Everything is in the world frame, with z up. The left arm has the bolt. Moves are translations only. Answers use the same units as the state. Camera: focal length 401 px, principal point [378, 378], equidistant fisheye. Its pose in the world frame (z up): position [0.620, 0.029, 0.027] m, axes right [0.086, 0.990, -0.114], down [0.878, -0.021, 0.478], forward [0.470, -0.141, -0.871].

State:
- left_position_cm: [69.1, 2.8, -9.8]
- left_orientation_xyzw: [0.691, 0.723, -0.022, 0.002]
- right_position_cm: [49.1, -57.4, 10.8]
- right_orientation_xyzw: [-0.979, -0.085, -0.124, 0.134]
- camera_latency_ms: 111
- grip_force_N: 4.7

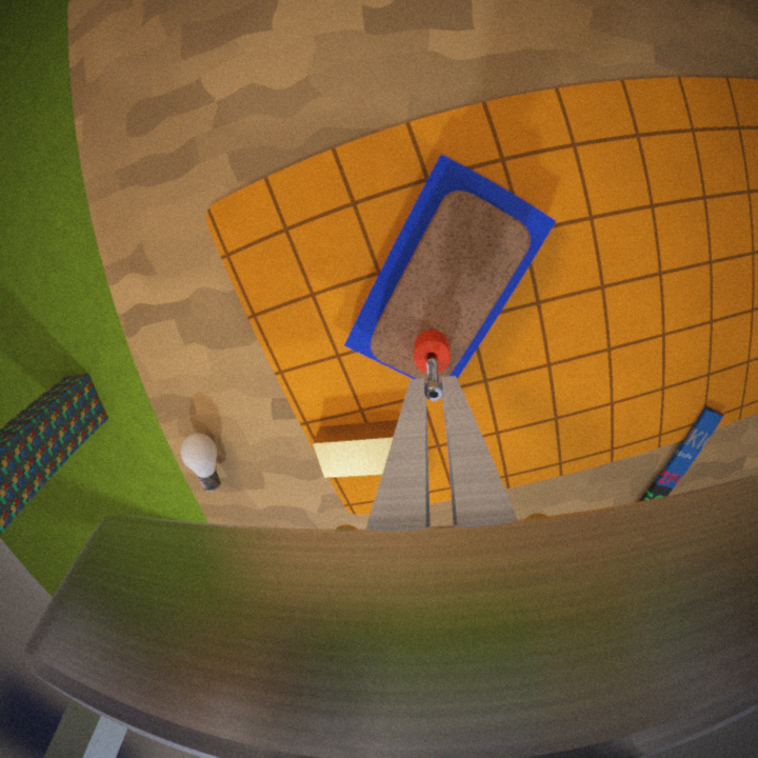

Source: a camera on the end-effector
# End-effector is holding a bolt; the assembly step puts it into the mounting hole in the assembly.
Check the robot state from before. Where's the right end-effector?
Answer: [49.1, -57.4, 10.8]
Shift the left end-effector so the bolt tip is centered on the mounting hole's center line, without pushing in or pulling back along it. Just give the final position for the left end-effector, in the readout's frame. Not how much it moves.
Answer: [69.1, 2.8, -9.8]
